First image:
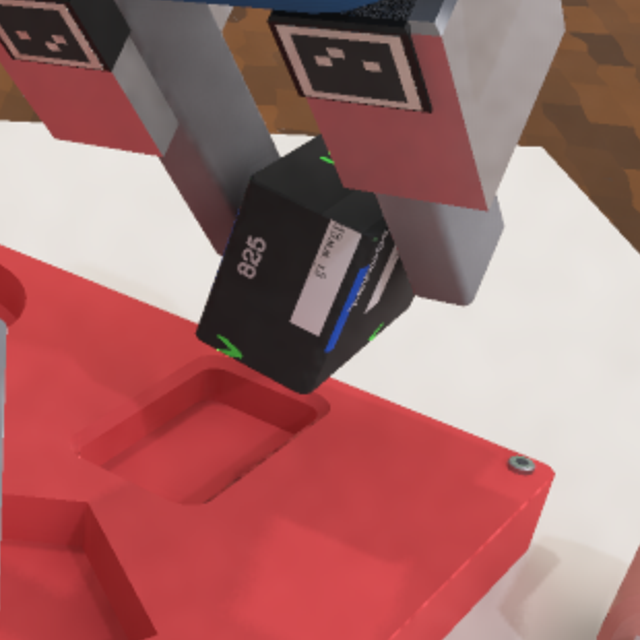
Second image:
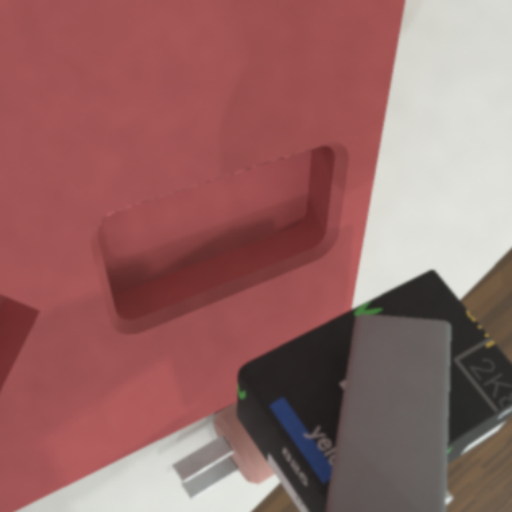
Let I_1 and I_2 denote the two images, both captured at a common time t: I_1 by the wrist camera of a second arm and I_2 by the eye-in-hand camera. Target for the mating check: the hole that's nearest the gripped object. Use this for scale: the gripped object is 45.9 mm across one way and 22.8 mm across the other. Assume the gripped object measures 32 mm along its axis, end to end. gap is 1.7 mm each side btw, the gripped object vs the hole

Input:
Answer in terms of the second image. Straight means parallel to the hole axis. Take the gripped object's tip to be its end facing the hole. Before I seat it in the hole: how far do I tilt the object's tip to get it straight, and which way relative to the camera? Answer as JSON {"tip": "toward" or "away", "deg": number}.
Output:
{"tip": "away", "deg": 8.0}
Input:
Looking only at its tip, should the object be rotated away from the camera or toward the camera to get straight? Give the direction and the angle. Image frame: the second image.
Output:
Away from the camera, 8.0°
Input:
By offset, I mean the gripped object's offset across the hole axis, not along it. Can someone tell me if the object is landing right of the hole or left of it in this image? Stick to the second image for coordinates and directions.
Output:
It's landing right of it.
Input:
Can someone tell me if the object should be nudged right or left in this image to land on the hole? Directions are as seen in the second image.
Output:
It should be nudged left.
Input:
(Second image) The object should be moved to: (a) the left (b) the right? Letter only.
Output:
a
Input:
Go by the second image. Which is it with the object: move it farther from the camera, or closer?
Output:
Move it closer to the camera, 15 mm.
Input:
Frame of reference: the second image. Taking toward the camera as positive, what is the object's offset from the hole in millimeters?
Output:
-15 mm
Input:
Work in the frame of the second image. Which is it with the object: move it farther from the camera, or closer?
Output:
Move it closer to the camera, 15 mm.
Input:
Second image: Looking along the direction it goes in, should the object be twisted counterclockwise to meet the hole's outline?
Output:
No.
